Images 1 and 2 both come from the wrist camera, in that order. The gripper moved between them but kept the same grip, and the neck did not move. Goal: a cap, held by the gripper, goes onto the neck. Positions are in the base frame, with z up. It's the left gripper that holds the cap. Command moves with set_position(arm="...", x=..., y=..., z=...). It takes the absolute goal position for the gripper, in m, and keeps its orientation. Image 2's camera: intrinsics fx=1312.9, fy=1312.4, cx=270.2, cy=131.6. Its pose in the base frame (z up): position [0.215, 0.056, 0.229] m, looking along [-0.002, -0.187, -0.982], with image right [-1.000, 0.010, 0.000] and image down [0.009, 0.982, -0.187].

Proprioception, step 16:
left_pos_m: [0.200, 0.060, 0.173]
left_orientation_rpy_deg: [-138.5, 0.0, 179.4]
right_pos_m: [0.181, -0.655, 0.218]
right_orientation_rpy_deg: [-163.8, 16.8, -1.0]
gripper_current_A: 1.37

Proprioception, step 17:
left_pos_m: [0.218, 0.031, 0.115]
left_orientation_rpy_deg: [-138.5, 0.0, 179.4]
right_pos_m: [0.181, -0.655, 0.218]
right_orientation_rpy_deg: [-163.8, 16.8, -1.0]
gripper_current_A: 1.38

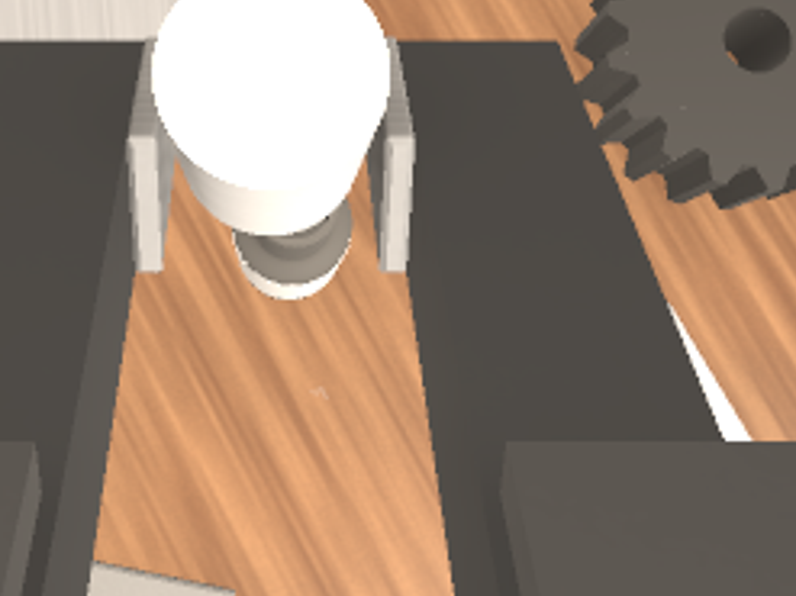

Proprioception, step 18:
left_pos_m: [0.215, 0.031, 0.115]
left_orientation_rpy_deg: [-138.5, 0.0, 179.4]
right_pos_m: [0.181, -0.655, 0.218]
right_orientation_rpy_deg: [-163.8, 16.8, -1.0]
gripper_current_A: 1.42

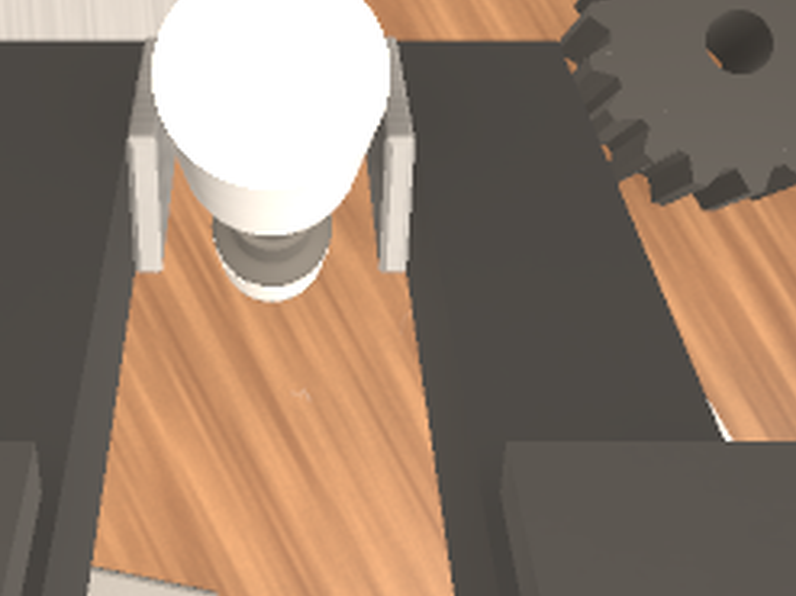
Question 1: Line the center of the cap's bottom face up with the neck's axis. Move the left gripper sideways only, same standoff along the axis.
set_position(arm="left", x=0.215, y=0.031, z=0.115)
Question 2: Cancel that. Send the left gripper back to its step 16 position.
set_position(arm="left", x=0.200, y=0.060, z=0.173)
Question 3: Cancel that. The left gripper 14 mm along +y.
set_position(arm="left", x=0.215, y=0.045, z=0.115)
